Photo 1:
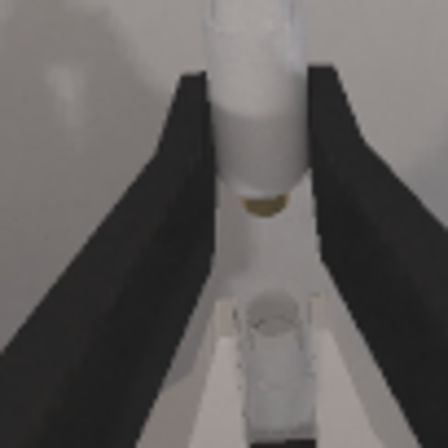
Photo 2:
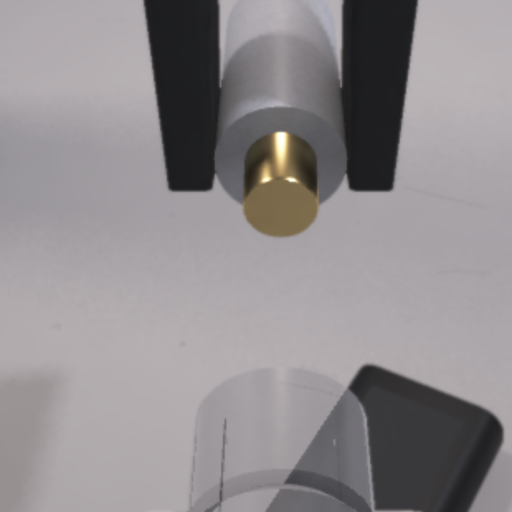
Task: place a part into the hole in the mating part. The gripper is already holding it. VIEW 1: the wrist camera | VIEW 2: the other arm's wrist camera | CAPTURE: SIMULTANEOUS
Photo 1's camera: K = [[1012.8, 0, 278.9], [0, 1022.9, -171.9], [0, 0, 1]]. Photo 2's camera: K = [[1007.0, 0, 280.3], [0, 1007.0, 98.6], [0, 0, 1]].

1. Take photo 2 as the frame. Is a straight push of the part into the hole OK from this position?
Yes. It's lined up and straight, so guide it straight in.
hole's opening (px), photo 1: (273, 312)
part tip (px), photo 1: (265, 197)
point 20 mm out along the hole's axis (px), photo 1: (267, 229)
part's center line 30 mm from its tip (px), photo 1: (255, 46)
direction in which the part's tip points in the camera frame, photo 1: [0.04, 0.88, 0.48]
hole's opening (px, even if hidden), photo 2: (280, 427)
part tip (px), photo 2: (280, 209)
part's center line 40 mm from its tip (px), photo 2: (280, 22)
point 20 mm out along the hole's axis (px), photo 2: (280, 256)
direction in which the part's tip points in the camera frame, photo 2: [0.00, 0.53, -0.85]
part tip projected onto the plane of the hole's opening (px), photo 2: (280, 427)
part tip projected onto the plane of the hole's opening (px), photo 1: (273, 312)
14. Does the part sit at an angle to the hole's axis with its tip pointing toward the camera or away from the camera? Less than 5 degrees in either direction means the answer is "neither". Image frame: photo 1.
neither
